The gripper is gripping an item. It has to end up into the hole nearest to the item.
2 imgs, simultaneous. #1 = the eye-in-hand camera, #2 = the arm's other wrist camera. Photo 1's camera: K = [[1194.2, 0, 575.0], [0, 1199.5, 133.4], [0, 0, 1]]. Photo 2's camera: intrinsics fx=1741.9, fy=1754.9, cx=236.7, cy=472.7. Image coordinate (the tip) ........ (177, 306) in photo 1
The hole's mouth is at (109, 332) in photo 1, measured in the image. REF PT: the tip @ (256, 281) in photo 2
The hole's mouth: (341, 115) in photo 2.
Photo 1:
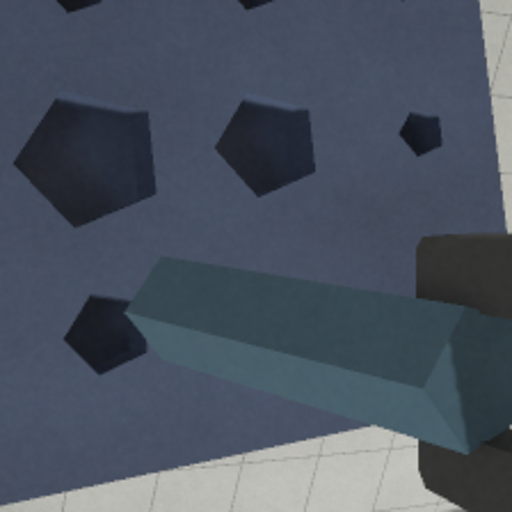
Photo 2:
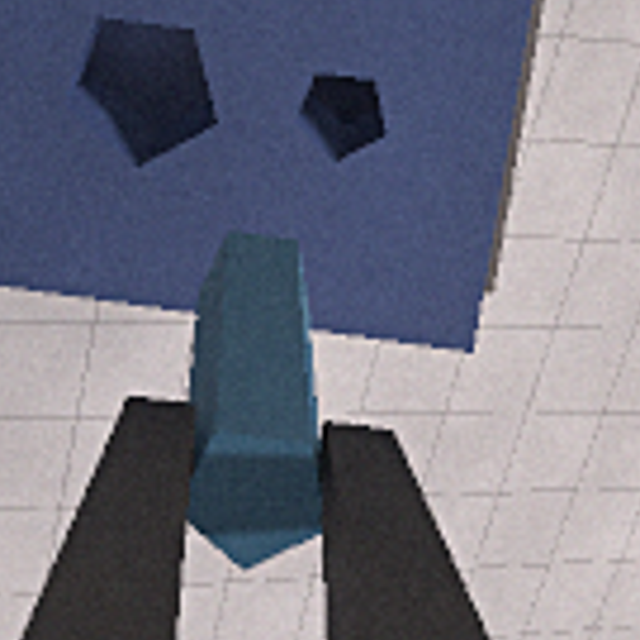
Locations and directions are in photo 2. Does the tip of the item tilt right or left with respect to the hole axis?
Left

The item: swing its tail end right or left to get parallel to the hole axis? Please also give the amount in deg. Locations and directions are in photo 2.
Left, 5.4°

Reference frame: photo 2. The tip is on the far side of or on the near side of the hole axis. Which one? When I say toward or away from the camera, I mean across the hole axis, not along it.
Far side

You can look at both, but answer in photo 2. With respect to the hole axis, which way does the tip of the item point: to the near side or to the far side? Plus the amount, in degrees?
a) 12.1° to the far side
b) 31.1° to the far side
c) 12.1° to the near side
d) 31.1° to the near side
a

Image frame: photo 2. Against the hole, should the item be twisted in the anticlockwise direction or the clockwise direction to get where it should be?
anticlockwise

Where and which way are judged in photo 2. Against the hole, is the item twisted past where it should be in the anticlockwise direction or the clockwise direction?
clockwise
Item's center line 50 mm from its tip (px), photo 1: (384, 353)
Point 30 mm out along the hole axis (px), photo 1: (147, 335)
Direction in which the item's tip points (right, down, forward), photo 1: [-0.69, 0.00, 0.73]
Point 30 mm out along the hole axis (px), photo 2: (317, 197)
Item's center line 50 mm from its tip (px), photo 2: (255, 428)
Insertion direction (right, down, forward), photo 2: [0.16, -0.54, 0.82]
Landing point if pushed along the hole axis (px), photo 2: (309, 116)
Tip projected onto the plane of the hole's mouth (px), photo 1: (101, 306)

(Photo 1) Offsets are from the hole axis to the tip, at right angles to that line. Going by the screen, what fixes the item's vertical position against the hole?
Bring it lower

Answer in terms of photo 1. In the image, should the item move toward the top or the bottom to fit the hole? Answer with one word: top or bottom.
bottom

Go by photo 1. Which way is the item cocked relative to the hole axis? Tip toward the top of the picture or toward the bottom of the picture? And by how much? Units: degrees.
Up, 5.8°

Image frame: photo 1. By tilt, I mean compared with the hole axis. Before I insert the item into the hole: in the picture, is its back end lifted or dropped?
Dropped
